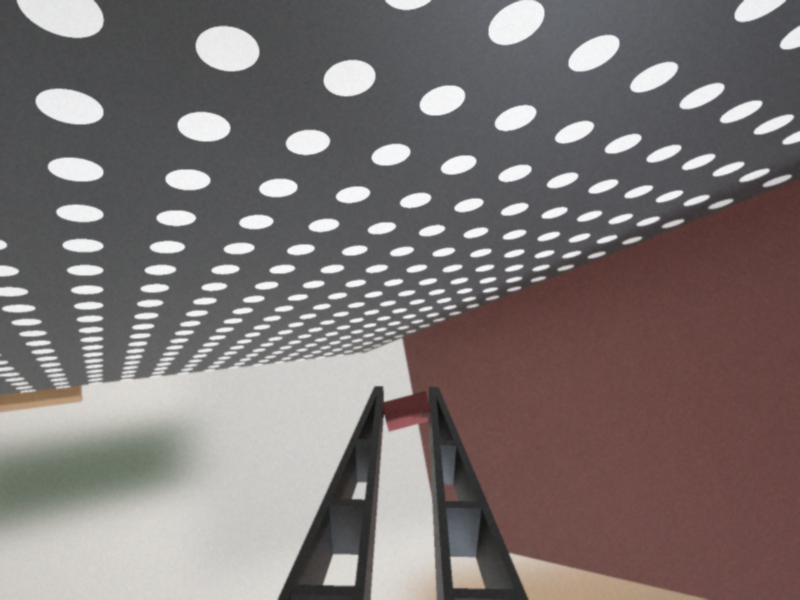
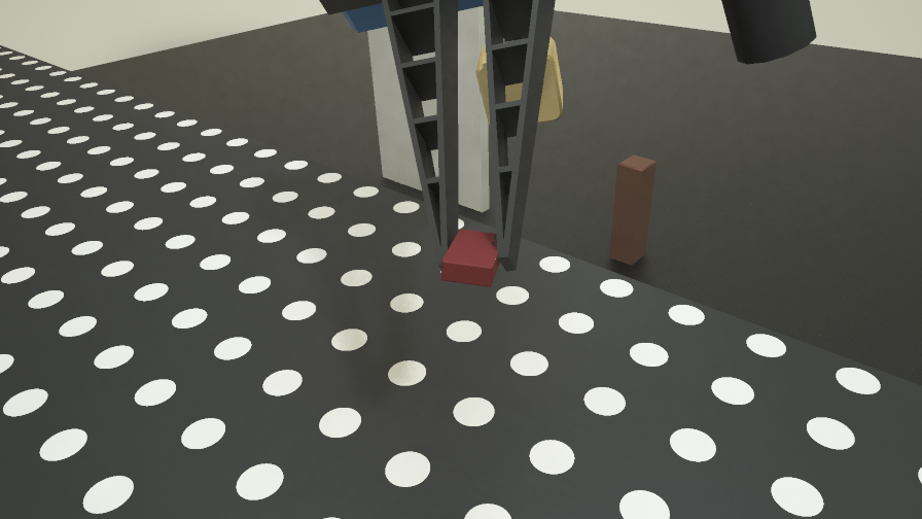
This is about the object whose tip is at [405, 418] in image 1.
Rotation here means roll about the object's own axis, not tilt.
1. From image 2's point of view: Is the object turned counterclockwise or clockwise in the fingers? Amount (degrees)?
clockwise, 16 degrees

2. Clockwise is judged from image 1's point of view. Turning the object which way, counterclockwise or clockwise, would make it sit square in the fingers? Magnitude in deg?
clockwise, 16 degrees
